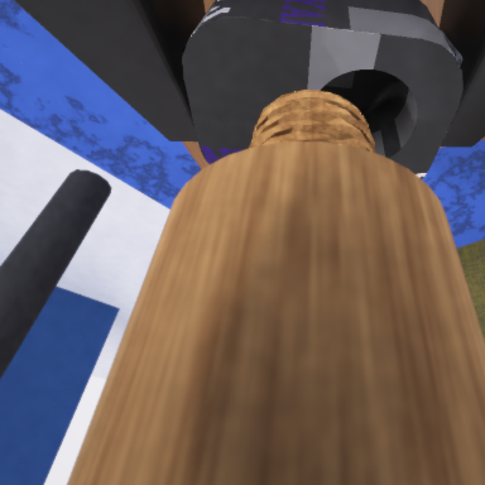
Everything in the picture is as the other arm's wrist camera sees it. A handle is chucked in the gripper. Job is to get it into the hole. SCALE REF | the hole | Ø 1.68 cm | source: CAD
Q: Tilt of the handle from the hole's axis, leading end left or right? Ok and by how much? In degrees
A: left, 1 deg
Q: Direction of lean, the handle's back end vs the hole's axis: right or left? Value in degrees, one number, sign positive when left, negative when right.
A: -1
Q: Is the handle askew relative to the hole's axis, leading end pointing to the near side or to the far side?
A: far side
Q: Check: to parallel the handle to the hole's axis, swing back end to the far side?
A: yes
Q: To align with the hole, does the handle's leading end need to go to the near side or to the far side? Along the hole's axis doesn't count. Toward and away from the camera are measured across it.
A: far side
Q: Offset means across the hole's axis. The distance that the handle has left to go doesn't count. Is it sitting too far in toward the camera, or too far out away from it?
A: Too far in toward the camera
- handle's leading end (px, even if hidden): (312, 144)
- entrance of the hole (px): (361, 123)
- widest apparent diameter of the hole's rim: 111 px
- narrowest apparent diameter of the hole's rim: 95 px
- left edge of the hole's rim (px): (307, 126)
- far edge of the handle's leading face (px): (317, 185)
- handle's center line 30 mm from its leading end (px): (305, 387)
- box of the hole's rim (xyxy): [307, 69, 417, 165]
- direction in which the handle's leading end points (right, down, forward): [0.00, -0.74, 0.68]
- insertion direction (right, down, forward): [0.01, -0.76, 0.65]
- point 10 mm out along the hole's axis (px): (366, 165)
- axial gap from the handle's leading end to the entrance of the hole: 8.5 mm
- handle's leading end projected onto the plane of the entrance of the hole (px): (314, 109)
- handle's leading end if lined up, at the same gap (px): (365, 158)
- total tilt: 2 deg
